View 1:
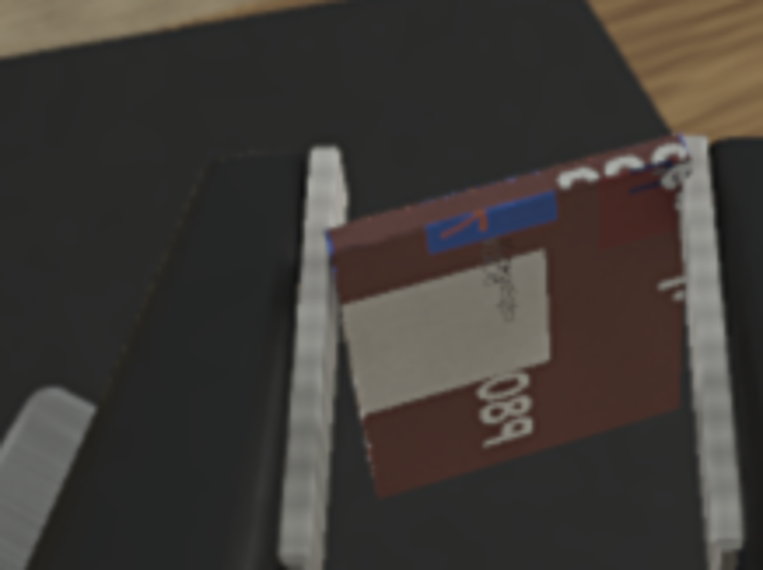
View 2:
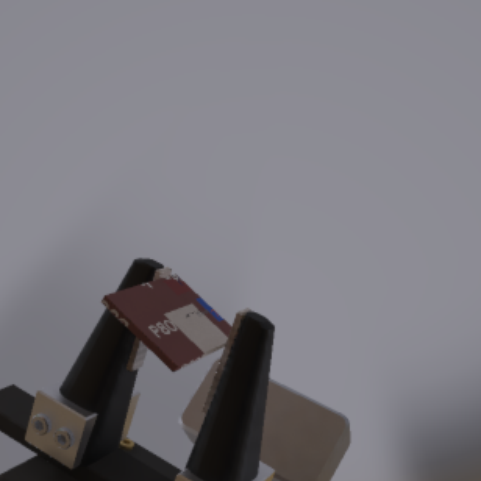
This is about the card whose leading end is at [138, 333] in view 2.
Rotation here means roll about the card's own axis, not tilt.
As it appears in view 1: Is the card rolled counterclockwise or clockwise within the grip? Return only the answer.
counterclockwise
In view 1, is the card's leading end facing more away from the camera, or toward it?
away
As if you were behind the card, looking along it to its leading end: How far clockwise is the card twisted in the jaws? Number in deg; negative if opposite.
-17
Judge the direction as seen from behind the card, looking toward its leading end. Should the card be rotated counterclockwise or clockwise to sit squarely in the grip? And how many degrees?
clockwise, 17°
